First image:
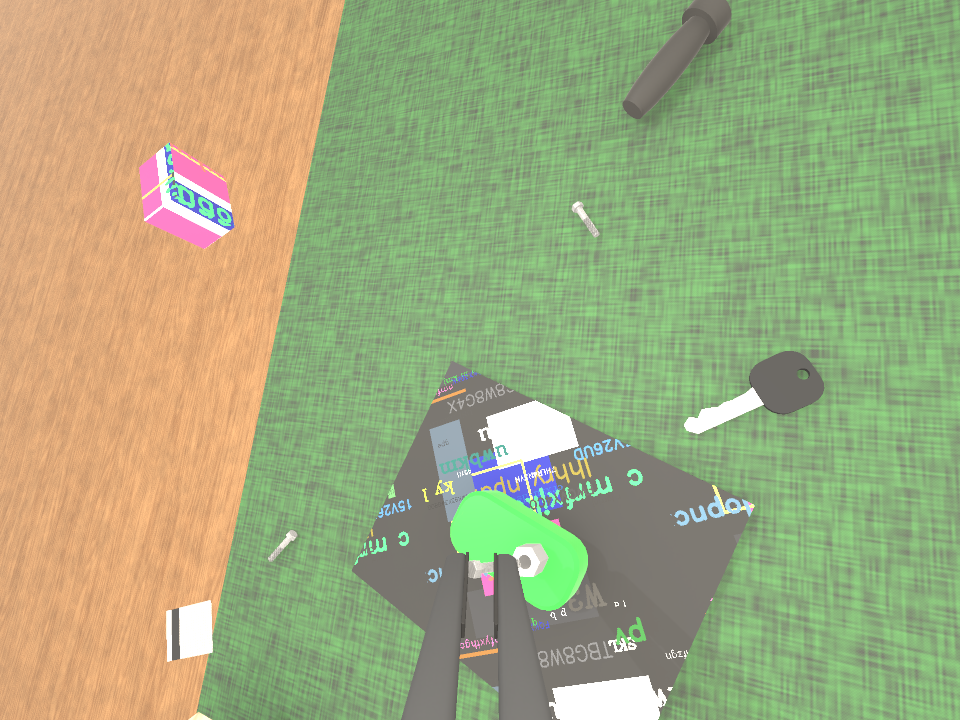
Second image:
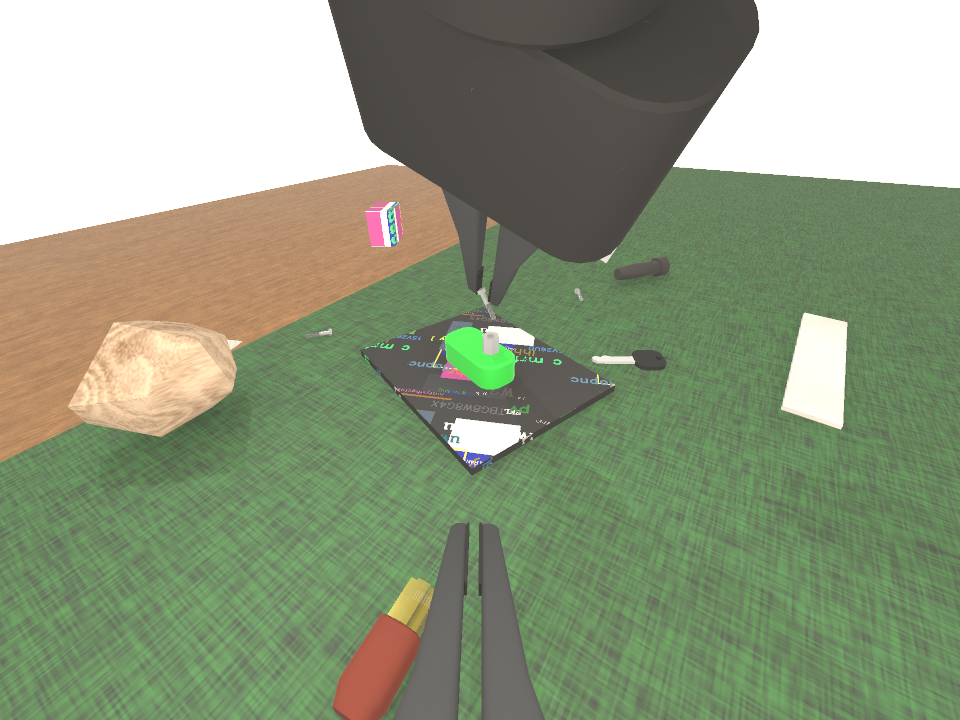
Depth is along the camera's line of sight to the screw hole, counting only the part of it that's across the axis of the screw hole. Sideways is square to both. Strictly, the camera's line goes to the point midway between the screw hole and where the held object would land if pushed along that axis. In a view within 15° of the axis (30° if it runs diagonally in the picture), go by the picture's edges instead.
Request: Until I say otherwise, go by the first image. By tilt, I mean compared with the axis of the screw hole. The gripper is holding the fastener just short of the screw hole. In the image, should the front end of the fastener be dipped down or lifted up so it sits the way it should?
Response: up
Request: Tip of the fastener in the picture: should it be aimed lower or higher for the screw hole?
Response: higher
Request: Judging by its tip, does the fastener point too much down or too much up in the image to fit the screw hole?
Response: down
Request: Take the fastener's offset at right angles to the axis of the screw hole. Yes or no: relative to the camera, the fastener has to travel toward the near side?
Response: No
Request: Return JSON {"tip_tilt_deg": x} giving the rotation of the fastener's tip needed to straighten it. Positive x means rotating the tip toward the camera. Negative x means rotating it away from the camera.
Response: {"tip_tilt_deg": -24}
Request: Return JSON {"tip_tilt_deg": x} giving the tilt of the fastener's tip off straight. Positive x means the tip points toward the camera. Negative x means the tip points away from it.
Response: {"tip_tilt_deg": 24}
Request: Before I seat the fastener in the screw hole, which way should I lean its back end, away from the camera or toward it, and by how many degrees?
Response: Toward the camera, by 24 degrees.
